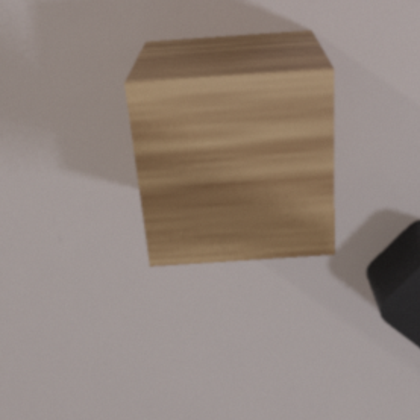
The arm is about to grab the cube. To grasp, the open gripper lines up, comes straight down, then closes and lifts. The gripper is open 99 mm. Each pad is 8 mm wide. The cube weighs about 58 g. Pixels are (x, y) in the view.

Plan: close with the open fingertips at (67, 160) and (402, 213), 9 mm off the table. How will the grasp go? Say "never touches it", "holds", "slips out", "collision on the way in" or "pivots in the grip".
holds
